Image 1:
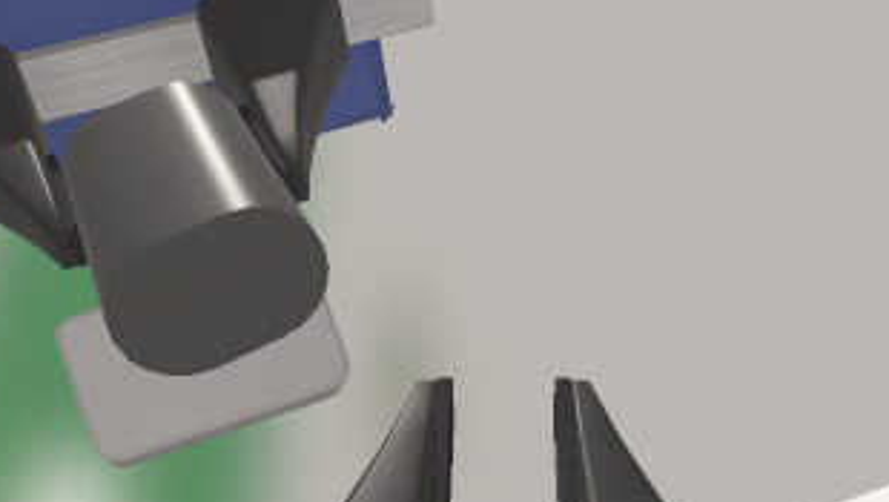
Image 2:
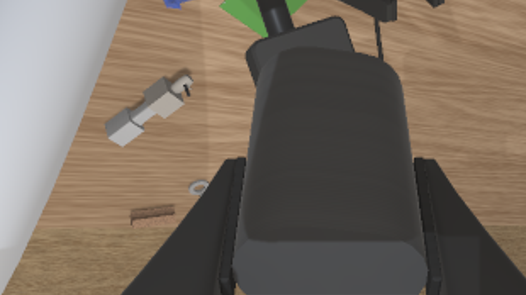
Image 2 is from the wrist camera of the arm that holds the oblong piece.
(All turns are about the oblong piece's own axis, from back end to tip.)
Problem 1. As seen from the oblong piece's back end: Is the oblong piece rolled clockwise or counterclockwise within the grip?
clockwise
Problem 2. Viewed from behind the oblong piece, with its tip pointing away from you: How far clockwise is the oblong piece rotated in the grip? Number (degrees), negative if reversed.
8.8
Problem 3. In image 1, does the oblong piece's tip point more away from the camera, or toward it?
toward
